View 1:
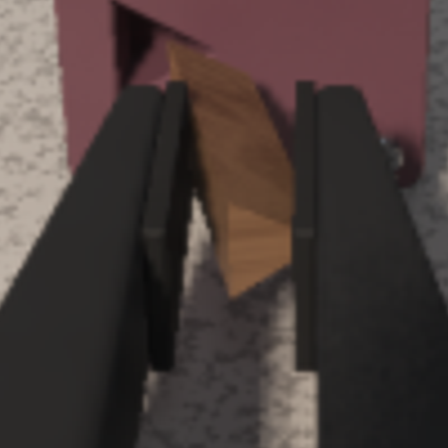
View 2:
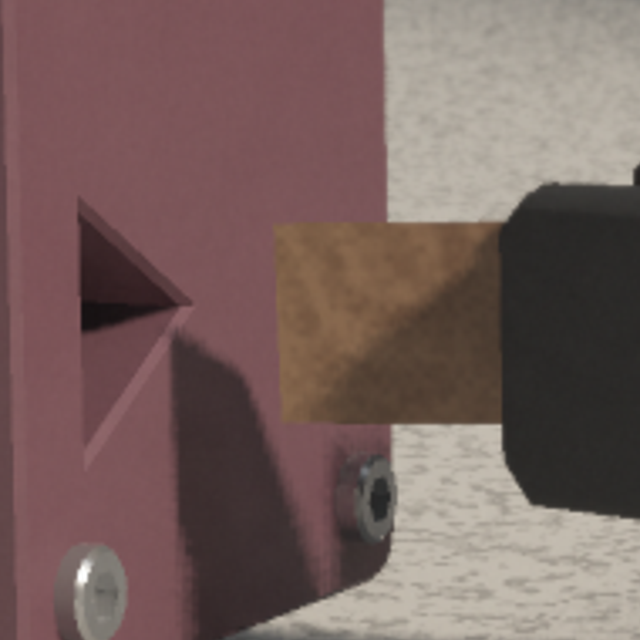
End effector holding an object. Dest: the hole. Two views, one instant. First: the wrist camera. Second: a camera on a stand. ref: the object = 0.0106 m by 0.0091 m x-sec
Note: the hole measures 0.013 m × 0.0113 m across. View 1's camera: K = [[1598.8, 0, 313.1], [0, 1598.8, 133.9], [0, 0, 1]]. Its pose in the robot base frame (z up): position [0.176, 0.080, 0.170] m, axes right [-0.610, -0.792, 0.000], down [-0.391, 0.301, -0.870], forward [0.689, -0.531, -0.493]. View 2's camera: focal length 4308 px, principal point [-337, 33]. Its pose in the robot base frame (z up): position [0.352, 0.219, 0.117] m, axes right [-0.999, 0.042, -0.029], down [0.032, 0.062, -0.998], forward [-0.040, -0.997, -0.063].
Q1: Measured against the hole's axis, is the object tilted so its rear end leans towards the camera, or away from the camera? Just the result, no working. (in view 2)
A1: Away

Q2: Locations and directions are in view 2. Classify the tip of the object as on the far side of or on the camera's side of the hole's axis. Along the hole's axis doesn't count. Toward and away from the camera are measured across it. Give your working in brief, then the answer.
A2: View 2: leading end at [291, 315], hole at [120, 324]
View 1: leading end at [196, 79], hole at [148, 52]
Let g be the gap along the axis, d the offset away from view 2's camera, and s the offset downward in view 2
s ≈ -1.0 mm
In view 2 it looks 9.0 mm out along the axis: 0.87 g + 0.49 d = 9.0
In view 1 it looks 6.0 mm across the axis (right is positive): 1.0 d + 0.08 s = 6.0
Solving: g = 6.9 mm, d = 6.1 mm
Answer: Far side

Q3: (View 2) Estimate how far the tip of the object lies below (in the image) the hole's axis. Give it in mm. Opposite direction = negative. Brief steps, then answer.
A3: Leading end at [291, 315], hole at [120, 324]
Gap along the axis ≈ 6.9 mm
Pushed straight in, it lands at [176, 309]
Its miss has a component of 18.0 px up in the image
Scale that way ≈ 18.71 px/mm
Offset = 18.0 / 18.71 = 1.0 mm
Answer: -1.0

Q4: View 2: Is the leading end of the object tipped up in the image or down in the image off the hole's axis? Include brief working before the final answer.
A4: Leading end at [291, 315]
10 mm back along its center line: [479, 315]
If it were straight, that would be at [465, 325]
The difference has a component of 10.8 px up in the image
At about 19.23 px/mm, that's 10.8 / 19.23 = 0.6 mm
Its rear end leans asin(0.6 / 10) = 3° that way, so its leading end points down in the image
Answer: Down

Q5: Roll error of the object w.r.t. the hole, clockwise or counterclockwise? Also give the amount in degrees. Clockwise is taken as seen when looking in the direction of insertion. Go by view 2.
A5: 0 deg
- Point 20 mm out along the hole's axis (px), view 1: [131, 137]
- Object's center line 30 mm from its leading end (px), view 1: [248, 213]
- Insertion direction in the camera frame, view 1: [0.00, -0.49, 0.87]
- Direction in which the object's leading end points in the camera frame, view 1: [-0.23, -0.46, 0.86]
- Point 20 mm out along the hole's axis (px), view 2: [469, 344]
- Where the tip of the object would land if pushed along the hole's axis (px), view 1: [200, 52]
